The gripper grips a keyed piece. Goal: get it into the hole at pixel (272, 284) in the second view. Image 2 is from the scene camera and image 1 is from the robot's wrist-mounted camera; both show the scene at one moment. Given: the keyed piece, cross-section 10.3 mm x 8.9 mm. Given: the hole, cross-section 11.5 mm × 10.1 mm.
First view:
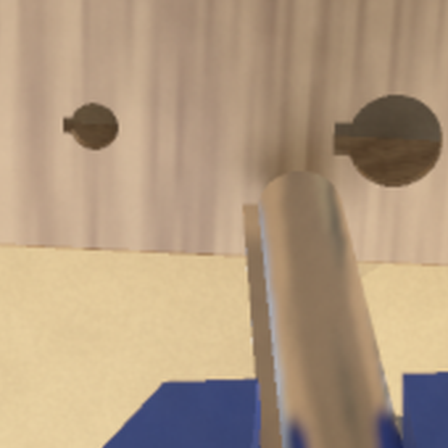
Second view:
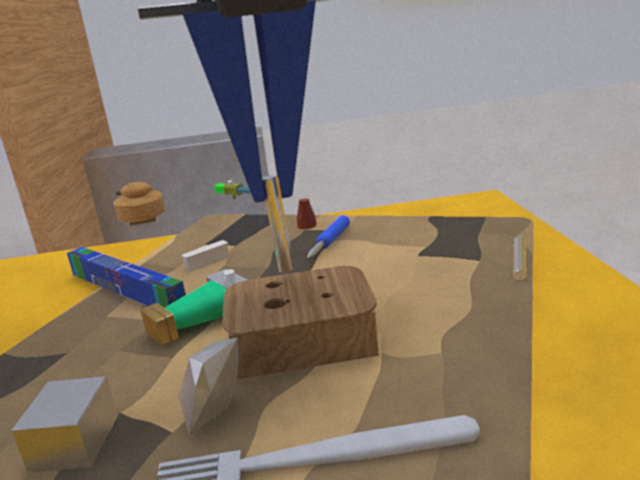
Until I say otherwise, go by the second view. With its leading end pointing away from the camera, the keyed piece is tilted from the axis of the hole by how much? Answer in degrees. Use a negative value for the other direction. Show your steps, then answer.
If it were straight, the keyed piece would be seen about 66° from end-on
It's seen about 65° from end-on
Its rear end leans 66 - 65 = 1° nearer to the camera, so its leading end points further from the camera
So: +1
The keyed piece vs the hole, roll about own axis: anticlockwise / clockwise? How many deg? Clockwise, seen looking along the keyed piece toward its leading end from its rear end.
5 degrees anticlockwise
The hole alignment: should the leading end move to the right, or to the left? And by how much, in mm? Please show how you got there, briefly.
Leading end at [285, 269], hole at [272, 284]
Gap along the axis ≈ 6.5 mm
Pushed straight in, it lands at [287, 278]
Its miss has a component of 15.0 px to the right
Scale that way ≈ 1.53 px/mm
Offset = 15.0 / 1.53 = 9.8 mm
So: 9.8 mm left
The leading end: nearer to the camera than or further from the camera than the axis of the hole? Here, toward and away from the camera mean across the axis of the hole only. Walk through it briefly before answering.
The second view: leading end at [285, 269], hole at [272, 284]
The first view: leading end at [299, 211], hole at [395, 141]
Let g be the gap along the axis, d the offset away from the second view's camera, and s the offset to the right in the second view
s ≈ 9.8 mm
In the second view it looks 8.3 mm out along the axis: 0.91 g + 0.43 d - 0.01 s = 8.3
In the first view it looks 4.7 mm out along the axis: 0.3 g + 0.91 d - 0.28 s = 4.7
Solving: g = 6.4 mm, d = 6.1 mm
So: Further
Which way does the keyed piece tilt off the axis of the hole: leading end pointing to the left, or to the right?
Right
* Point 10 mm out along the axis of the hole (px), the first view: [401, 170]
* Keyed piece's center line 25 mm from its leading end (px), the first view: [315, 302]
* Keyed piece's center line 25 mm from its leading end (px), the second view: [279, 235]
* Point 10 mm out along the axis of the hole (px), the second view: [270, 270]
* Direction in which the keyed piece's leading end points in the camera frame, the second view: [0.15, 0.91, 0.38]
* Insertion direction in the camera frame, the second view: [0.11, 0.92, 0.36]
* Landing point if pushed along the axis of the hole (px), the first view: [299, 190]
